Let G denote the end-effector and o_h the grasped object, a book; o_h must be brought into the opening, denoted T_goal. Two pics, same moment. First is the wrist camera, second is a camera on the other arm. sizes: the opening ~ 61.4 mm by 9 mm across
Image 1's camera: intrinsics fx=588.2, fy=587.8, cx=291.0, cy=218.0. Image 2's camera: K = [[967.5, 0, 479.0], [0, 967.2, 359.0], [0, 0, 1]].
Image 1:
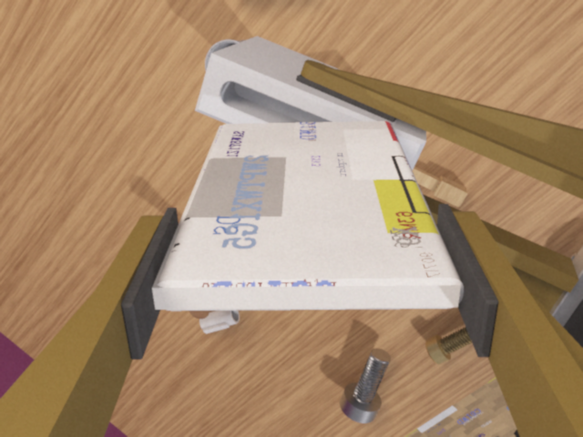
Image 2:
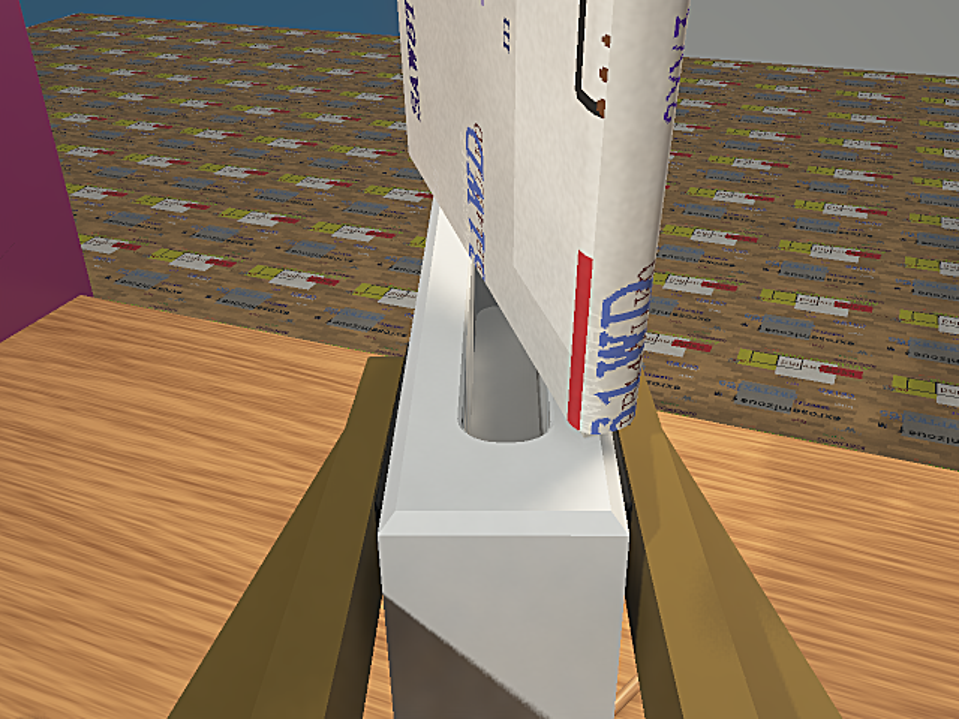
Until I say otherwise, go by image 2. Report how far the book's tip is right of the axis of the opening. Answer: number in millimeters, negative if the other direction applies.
-0.2
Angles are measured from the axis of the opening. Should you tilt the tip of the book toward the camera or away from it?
toward
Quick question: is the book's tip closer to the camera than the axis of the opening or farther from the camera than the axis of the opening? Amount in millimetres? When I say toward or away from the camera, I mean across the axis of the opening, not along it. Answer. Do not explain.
Closer, 3.4 mm
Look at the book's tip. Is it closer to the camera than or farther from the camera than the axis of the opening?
Closer
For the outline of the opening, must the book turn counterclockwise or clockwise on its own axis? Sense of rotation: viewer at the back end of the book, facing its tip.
Clockwise
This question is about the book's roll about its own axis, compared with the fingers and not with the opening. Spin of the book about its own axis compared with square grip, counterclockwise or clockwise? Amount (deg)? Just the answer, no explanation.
0°
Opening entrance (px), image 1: [300, 123]
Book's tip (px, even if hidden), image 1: [306, 131]
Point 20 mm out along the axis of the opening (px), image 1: [288, 137]
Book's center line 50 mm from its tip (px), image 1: [306, 189]
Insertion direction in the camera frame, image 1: [0.21, -0.38, 0.90]
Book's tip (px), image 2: [503, 266]
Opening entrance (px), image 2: [505, 296]
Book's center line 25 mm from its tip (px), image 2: [503, 68]
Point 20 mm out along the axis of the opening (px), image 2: [505, 140]
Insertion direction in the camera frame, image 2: [0.01, 0.86, 0.51]
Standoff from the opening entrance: 5.8 mm
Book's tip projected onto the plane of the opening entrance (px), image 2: [503, 309]
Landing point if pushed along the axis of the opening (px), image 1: [309, 127]
